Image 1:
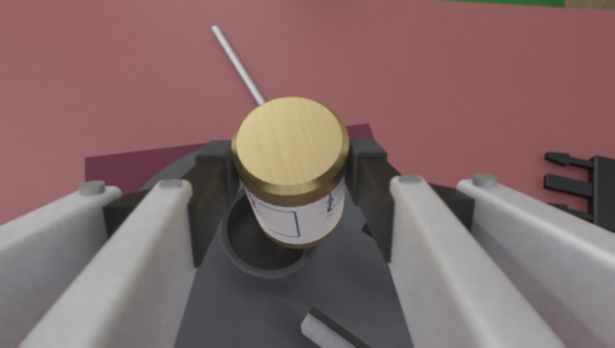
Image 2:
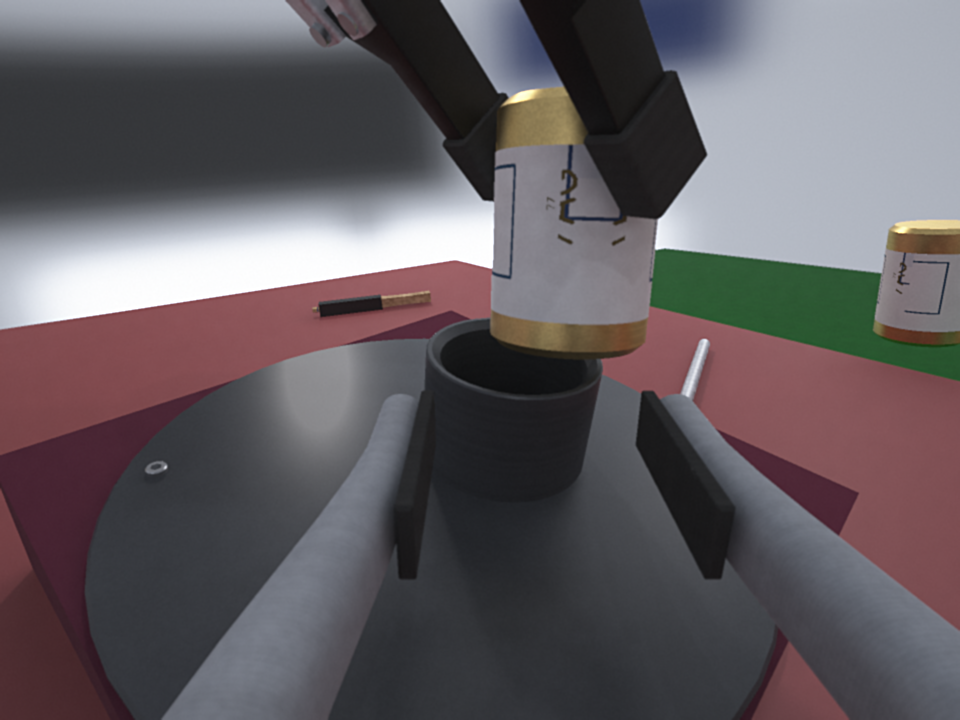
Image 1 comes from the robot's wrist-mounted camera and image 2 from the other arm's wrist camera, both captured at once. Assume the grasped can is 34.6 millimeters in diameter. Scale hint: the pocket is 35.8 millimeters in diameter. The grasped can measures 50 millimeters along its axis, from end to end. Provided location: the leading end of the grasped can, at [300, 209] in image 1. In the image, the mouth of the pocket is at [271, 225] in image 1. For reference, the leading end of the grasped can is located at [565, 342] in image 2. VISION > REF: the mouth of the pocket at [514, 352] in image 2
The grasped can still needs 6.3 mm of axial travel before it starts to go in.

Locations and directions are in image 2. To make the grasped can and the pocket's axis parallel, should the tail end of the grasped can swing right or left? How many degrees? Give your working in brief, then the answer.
Leading end at [565, 342]
30 mm back along its center line: [575, 205]
If it were straight, that would be at [588, 209]
The difference has a component of 13.1 px left
At about 4.85 px/mm, that's 13.1 / 4.85 = 2.7 mm
Its tail end leans asin(2.7 / 30) = 5° that way, so its leading end points right
=> 5 degrees right

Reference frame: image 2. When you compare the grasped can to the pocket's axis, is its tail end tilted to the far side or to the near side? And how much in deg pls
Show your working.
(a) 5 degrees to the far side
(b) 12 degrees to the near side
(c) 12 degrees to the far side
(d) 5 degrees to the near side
If it were straight, the grasped can would be seen about 66° from end-on
It's seen about 78° from end-on
Its tail end leans 78 - 66 = 12° to the far side, so its leading end points to the near side
=> c

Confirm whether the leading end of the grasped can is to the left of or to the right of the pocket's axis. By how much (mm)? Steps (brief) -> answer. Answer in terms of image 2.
Leading end at [565, 342], pocket at [514, 352]
Gap along the axis ≈ 6.3 mm
Pushed straight in, it lands at [561, 367]
Its miss has a component of 48.8 px right
Scale that way ≈ 4.24 px/mm
Offset = 48.8 / 4.24 = 11.5 mm
=> 11.5 mm right

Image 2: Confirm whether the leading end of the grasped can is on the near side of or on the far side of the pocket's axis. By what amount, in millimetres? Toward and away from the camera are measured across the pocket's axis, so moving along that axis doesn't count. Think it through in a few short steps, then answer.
Image 2: leading end at [565, 342], pocket at [514, 352]
Image 1: leading end at [300, 209], pocket at [271, 225]
Let g be the gap along the axis, d the offset away from image 2's camera, and s the offset to the right in image 2
s ≈ 11.5 mm
In image 2 it looks 3.6 mm out along the axis: 0.9 g + 0.44 d - 0.02 s = 3.6
In image 1 it looks 9.3 mm across the axis (right is positive): -0.87 d + 0.49 s = 9.3
Solving: g = 6.3 mm, d = -4.2 mm
=> 4.2 mm to the near side
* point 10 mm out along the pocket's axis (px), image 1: [273, 217]
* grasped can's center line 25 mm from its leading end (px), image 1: [295, 179]
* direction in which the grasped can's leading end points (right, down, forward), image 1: [0.04, 0.49, 0.87]
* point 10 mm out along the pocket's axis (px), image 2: [519, 313]
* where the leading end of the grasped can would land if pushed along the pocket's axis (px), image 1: [297, 213]
